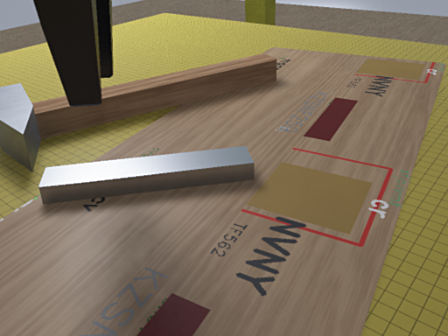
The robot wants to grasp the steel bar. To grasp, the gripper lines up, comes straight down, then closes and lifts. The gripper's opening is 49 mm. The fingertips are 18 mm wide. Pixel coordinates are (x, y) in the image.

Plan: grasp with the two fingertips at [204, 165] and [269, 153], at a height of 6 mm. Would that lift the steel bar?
No
